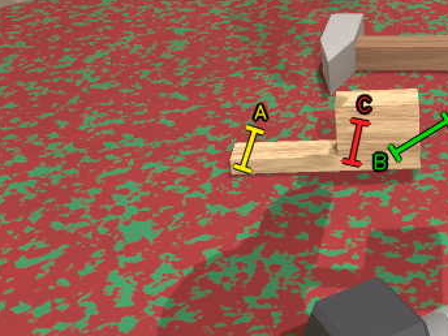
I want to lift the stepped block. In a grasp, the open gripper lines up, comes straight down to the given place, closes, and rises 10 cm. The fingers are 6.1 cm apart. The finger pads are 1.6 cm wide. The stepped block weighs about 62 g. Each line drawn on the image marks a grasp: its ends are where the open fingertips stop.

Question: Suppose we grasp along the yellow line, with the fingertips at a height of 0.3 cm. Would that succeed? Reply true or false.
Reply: false
